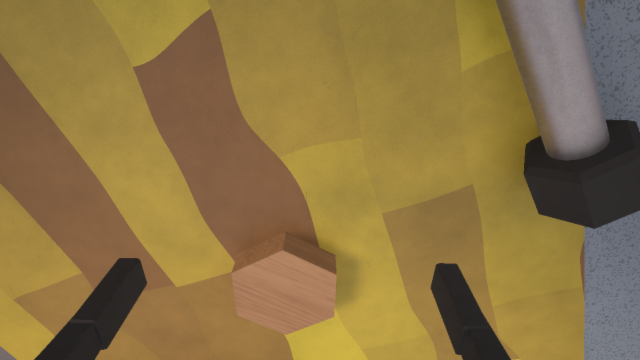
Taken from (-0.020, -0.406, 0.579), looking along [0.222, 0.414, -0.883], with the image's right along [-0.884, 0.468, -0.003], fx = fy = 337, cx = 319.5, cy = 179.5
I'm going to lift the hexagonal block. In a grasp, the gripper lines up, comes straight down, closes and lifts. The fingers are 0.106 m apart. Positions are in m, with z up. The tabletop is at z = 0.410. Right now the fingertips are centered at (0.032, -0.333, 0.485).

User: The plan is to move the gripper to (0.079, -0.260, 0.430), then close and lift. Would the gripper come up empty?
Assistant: Yes

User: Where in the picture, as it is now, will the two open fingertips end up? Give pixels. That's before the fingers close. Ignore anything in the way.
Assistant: (205, 313) and (373, 315)

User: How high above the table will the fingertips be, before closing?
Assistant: 0.020 m
